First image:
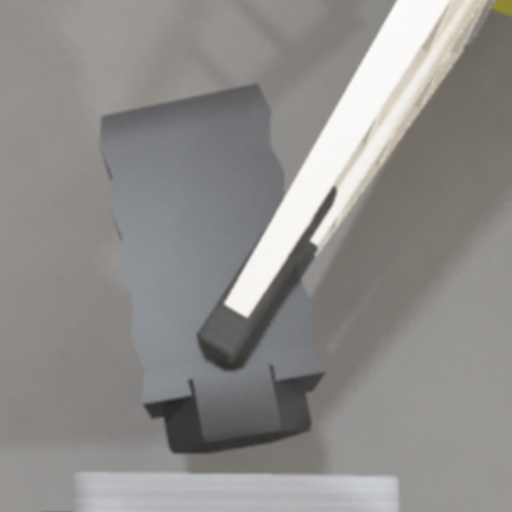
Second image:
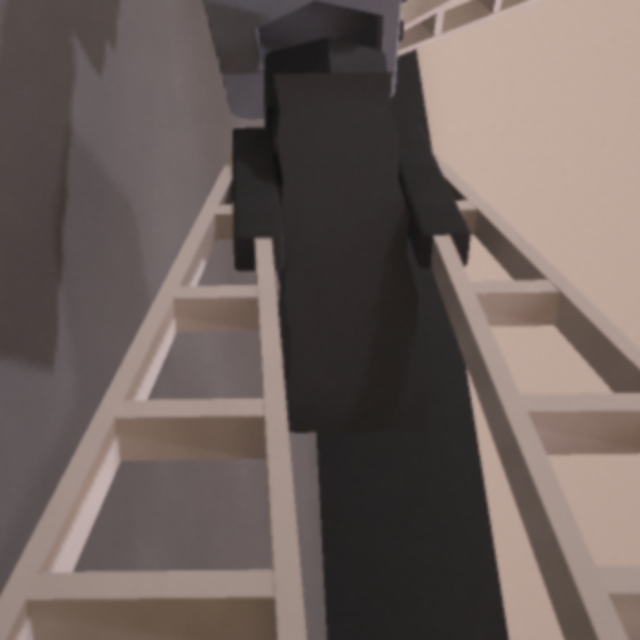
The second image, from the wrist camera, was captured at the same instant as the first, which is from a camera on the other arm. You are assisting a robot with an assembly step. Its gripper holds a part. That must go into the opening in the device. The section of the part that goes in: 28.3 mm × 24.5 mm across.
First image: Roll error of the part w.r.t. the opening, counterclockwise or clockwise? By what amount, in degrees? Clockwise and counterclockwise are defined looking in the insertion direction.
Clockwise, 6°

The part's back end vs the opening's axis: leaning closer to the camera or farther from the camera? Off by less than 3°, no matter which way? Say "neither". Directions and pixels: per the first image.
neither

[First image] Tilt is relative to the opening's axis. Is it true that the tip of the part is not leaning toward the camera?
No

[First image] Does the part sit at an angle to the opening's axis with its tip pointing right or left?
Right

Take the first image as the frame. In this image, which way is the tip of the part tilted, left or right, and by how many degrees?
Right, 10 degrees

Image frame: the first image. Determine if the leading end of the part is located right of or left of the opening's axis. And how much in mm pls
Right, 2.1 mm

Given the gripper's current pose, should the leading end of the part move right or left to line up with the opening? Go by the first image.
Left
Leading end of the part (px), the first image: [241, 442]
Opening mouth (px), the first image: [230, 475]
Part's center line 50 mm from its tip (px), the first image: [196, 206]
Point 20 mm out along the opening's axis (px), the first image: [229, 374]
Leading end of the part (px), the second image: [321, 64]
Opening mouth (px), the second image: [318, 45]
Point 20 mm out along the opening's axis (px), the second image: [330, 125]
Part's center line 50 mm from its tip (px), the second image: [340, 315]
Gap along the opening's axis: 6.5 mm
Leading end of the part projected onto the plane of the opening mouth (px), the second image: [317, 39]
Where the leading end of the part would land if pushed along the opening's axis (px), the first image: [241, 475]

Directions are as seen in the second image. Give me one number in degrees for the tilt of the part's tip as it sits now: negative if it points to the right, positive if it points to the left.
-4°

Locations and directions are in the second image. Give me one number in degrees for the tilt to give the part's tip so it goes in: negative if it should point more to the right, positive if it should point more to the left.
+4°
